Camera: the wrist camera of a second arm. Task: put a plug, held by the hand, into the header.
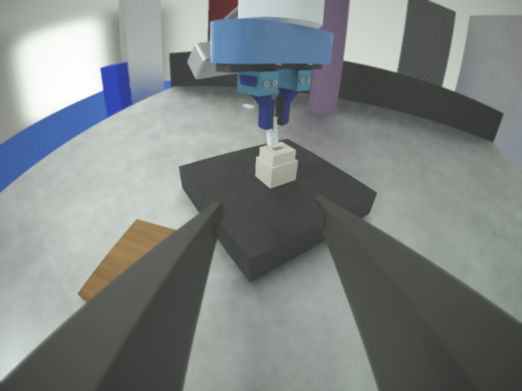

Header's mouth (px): (278, 148)
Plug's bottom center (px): (272, 144)
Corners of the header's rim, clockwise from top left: (271, 148), (280, 146), (284, 148), (275, 150)
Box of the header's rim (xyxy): [271, 146, 284, 150]
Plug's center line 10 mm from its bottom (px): (272, 132)
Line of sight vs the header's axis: 65°
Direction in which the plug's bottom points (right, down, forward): [0.08, 0.94, 0.32]
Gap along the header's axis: 4.1 mm
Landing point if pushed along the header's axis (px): (272, 149)
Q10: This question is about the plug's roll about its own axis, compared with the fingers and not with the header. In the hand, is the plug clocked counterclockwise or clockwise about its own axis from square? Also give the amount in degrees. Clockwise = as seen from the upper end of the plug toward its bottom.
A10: Can't tell exactly from this view: somewhere between 34° clockwise and 8° counterclockwise. I'd look again from closer, or from another side.
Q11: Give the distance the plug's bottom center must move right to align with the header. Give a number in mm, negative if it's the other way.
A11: 4.3
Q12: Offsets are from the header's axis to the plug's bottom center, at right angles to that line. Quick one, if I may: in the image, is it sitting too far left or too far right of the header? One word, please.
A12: left
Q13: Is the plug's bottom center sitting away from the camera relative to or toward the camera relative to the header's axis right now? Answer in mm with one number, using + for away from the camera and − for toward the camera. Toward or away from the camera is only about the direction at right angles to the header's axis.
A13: -2.5
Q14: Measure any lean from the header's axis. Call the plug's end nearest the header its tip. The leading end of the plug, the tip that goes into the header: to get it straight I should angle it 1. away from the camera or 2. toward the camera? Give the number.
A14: 1
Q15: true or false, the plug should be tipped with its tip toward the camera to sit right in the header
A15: false
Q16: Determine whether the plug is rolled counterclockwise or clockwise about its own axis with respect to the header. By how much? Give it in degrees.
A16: Can't tell exactly from this view: somewhere between 10° clockwise and 32° counterclockwise. I'd look again from closer, or from another side.
